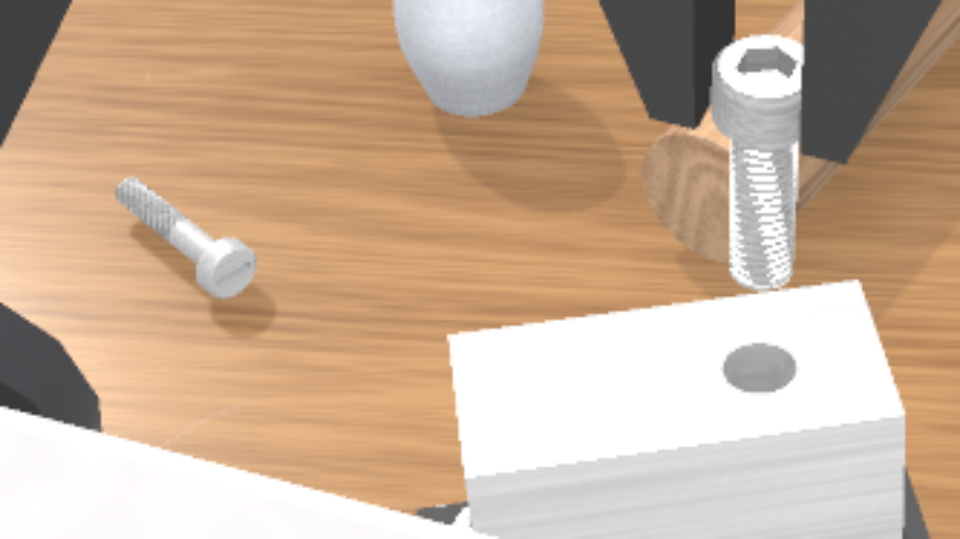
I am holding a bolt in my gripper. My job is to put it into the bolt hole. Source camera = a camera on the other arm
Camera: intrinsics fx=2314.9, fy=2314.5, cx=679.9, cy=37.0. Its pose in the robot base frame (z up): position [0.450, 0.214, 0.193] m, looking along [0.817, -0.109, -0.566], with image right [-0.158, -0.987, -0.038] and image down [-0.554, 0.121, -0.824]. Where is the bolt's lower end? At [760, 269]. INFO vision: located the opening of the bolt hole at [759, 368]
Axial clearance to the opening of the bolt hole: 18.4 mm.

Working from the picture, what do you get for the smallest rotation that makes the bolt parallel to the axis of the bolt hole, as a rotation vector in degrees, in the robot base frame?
[-1, 5, 0]
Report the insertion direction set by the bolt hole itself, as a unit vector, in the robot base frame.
[0.00, 0.00, -1.00]
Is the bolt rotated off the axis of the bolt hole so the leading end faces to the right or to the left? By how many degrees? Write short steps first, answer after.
Leading end at [760, 269]
20 mm back along its center line: [765, 102]
If it were straight, that would be at [756, 89]
The difference has a component of 9.0 px to the right
At about 11.74 px/mm, that's 9.0 / 11.74 = 0.8 mm
Its back end leans asin(0.8 / 20) = 2° that way, so its leading end points to the left
=> Left, 2 degrees
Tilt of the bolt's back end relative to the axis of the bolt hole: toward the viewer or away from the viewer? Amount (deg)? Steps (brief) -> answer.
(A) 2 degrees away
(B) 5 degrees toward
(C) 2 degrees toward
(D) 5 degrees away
Leading end at [760, 269]
20 mm back along its center line: [765, 102]
If it were straight, that would be at [756, 89]
The difference has a component of 11.9 px toward the viewer
At about 6.9 px/mm, that's 11.9 / 6.9 = 1.7 mm
Its back end leans asin(1.7 / 20) = 5° that way, so its leading end points away from the viewer
=> B
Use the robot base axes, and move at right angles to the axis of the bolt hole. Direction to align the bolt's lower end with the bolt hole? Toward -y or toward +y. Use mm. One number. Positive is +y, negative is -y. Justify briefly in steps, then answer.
Move to the right ≈ -0.3 mm, along [-0.17, -0.99, 0.00]
Move away from the viewer ≈ 6.9 mm, along [0.99, -0.17, 0.00]
y: -0.3 × -0.99 + 6.9 × -0.17 = -0.9 mm
=> -0.9
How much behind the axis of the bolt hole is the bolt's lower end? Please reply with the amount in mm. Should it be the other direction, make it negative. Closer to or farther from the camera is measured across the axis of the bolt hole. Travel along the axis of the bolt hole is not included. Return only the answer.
-6.9
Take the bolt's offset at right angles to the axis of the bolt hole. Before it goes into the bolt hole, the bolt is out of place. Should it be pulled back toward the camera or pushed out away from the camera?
Pushed out
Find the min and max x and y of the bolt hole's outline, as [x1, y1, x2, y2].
[722, 343, 796, 393]
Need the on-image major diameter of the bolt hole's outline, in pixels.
74 px
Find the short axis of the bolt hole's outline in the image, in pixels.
51 px
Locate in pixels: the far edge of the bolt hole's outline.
[759, 343]
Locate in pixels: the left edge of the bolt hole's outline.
[722, 368]
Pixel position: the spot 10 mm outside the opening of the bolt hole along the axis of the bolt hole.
[757, 290]
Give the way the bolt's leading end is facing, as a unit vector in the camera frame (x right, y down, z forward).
[0.00, 0.77, 0.64]
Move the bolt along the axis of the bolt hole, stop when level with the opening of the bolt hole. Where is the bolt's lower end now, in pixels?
[764, 417]
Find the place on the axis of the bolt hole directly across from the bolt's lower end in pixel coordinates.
[755, 220]
